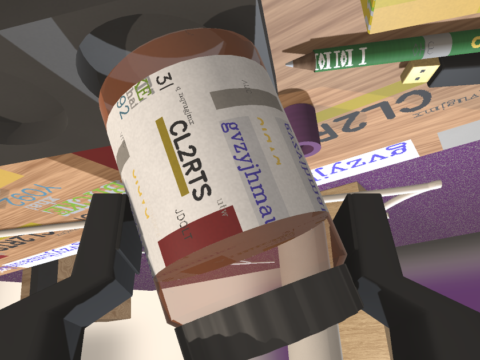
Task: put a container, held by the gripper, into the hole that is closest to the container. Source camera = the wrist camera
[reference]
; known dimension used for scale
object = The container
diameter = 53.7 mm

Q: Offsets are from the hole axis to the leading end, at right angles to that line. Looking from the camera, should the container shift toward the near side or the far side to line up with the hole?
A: Far side

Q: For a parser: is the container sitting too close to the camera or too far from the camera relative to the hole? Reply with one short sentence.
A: It is too close to the camera.

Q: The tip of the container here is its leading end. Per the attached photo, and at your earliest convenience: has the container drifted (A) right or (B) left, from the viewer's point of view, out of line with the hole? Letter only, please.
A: A

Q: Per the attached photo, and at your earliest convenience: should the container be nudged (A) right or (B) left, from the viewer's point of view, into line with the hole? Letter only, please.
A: B

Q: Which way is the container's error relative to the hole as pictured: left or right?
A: Right

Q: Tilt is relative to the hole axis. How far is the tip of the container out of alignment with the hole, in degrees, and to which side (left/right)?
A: 15.9 degrees, left

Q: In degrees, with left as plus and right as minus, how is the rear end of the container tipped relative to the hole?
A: -15.9°
